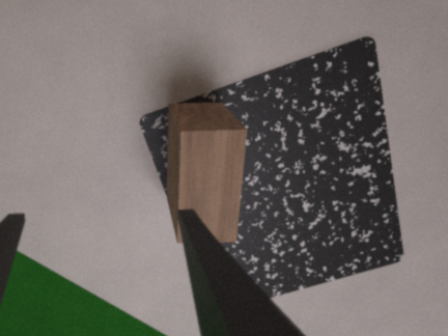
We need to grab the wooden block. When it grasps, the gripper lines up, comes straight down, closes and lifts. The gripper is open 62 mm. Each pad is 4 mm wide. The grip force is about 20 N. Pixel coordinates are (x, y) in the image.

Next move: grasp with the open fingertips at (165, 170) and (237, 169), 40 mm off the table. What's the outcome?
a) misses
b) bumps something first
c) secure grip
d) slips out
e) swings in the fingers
c
